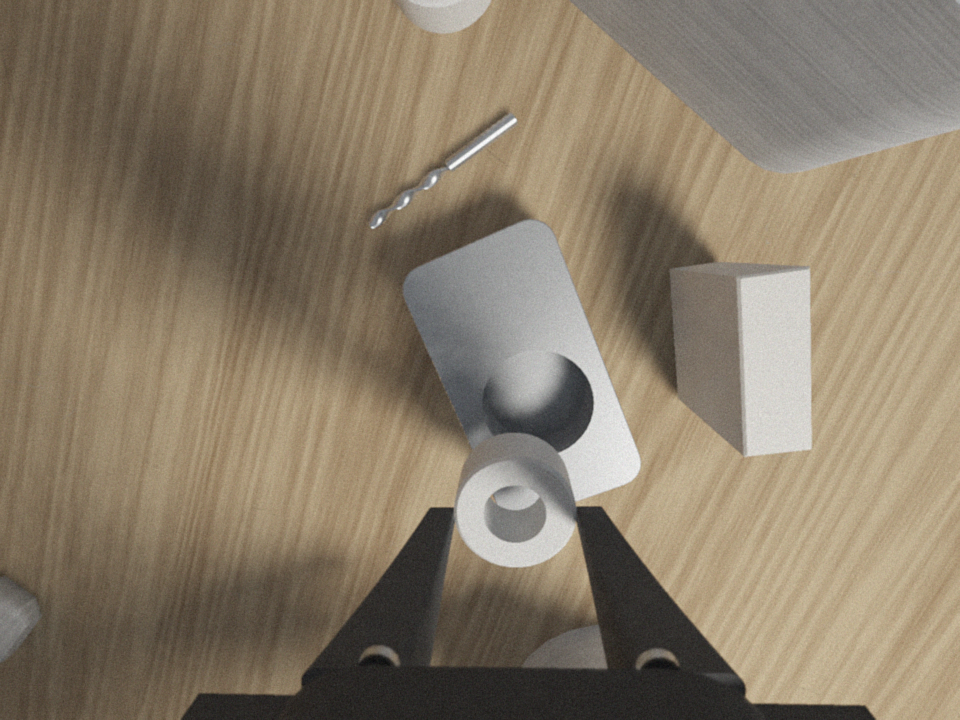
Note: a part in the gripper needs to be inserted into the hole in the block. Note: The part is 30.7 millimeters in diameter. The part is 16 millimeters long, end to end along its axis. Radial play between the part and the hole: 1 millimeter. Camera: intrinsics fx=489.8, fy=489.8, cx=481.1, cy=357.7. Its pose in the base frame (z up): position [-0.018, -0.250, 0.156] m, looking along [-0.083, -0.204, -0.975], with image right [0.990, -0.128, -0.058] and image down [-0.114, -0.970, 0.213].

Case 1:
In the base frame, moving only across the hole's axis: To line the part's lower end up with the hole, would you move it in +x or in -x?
+x
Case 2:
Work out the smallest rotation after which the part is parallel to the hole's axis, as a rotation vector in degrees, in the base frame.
[0, 0, 0]
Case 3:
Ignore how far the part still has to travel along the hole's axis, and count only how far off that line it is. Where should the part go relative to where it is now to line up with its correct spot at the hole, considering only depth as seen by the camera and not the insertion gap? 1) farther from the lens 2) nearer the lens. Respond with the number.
2
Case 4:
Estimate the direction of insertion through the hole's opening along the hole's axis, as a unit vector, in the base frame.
[0.00, 0.00, -1.00]
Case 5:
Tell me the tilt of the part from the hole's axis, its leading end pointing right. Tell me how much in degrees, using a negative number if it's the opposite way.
0.0
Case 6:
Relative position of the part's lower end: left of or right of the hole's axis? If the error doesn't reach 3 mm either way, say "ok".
left
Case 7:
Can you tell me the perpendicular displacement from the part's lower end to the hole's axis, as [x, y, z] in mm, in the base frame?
[9.2, 18.9, 0.0]
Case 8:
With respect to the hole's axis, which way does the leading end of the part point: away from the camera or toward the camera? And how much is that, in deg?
0.0 deg
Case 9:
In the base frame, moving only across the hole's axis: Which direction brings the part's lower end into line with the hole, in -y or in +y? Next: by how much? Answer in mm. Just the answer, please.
18.9 mm +y
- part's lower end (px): (514, 484)
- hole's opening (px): (537, 404)
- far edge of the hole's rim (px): (541, 456)
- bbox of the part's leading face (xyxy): [460, 432, 569, 533]
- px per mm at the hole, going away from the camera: 3.3
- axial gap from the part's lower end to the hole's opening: 11.0 mm
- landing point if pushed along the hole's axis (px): (514, 467)
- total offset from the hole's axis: 21.0 mm
